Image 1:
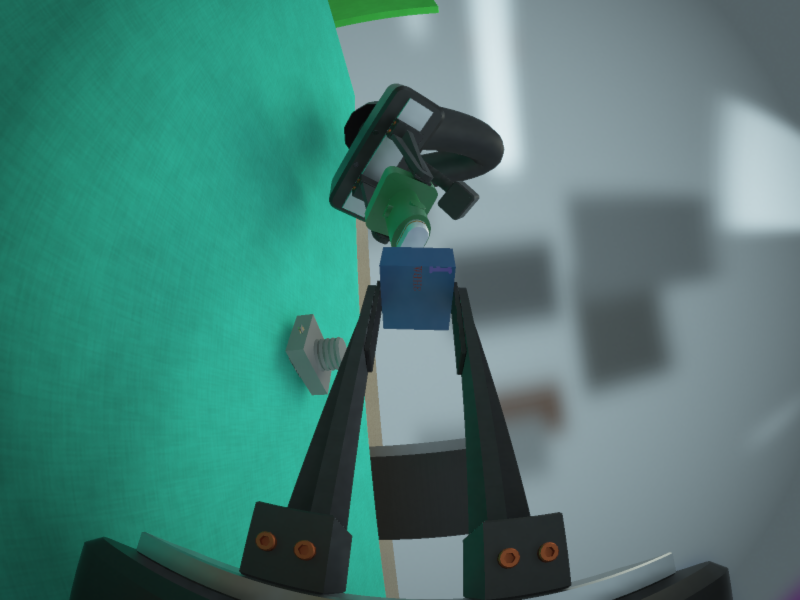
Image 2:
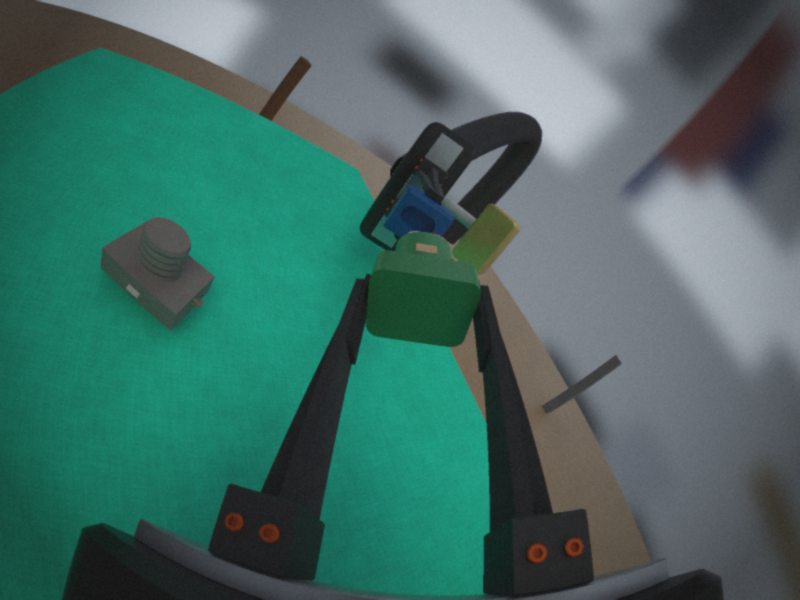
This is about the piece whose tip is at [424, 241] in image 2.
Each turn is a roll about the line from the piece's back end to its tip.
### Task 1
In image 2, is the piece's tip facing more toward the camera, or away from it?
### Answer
Away
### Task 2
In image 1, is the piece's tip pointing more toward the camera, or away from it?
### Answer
Toward
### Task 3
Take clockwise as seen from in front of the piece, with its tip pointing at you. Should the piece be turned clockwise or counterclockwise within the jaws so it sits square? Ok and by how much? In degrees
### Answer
6.9° clockwise
